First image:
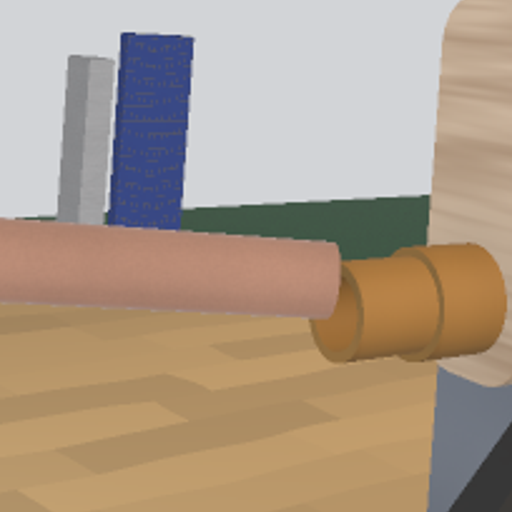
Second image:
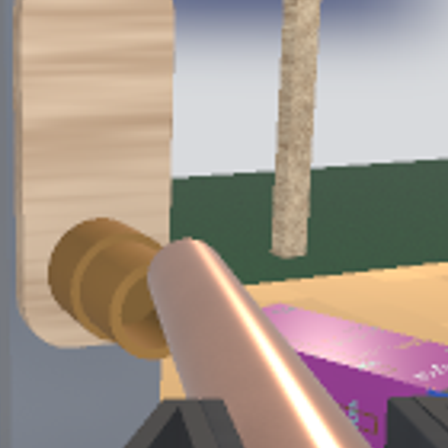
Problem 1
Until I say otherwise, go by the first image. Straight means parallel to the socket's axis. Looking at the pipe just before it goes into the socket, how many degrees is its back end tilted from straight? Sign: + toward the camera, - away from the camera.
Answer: -17°

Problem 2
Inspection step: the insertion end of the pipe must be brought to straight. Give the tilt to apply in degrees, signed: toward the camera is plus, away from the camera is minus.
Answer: -17°

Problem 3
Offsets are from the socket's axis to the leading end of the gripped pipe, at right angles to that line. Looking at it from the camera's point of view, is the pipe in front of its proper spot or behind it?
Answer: front

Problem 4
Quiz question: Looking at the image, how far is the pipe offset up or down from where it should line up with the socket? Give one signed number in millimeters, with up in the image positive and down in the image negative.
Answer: +7 mm

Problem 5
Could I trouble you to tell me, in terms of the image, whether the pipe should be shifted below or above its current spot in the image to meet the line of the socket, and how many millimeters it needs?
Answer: Below, 7 mm

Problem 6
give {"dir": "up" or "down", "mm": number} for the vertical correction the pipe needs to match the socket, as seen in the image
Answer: {"dir": "down", "mm": 7}

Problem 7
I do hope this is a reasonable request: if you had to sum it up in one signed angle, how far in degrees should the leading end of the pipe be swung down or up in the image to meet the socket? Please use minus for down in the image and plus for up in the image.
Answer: +9°

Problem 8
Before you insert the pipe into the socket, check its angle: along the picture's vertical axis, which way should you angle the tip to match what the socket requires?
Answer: Up
